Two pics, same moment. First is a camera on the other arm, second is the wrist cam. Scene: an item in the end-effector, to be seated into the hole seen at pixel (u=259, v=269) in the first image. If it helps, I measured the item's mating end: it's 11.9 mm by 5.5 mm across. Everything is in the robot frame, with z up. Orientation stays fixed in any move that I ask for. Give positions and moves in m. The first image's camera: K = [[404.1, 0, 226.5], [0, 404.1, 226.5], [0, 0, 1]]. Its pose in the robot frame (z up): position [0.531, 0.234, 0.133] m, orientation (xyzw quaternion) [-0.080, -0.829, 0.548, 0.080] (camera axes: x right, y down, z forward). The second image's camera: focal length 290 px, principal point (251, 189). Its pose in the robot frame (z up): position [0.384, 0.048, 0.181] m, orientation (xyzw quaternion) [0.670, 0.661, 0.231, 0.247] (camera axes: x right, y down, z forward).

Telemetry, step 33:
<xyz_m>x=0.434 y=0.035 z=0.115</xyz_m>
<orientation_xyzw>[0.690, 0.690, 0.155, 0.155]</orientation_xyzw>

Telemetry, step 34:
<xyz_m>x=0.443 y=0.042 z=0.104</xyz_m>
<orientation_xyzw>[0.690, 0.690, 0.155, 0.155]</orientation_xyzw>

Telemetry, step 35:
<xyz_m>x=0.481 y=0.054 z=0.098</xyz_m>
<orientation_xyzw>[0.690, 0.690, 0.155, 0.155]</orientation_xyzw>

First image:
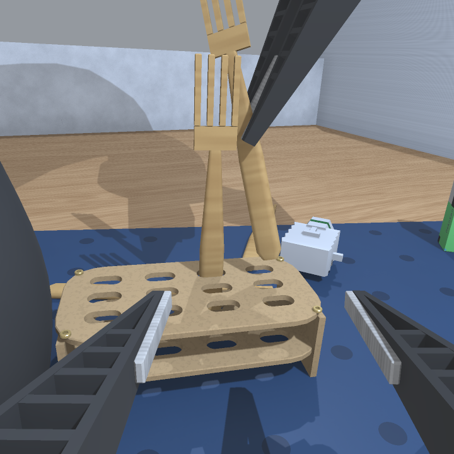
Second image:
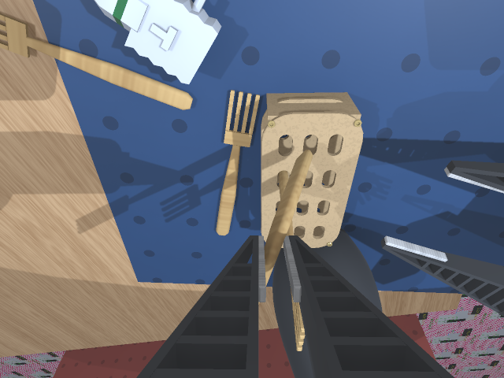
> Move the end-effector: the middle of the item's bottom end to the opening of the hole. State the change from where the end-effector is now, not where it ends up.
x=0.001 y=-0.010 z=-0.011
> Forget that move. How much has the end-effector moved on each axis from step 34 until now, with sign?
x=0.038 y=0.012 z=-0.006
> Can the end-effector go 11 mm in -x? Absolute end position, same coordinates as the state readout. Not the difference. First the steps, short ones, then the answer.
Now at x=0.481 y=0.054 z=0.098
Move by x=-0.011 y=0.000 z=0.000
x: 0.481 - 0.011 = 0.470
y: 0.054 + 0.000 = 0.054
z: 0.098 + 0.000 = 0.098
Answer: x=0.470 y=0.054 z=0.098
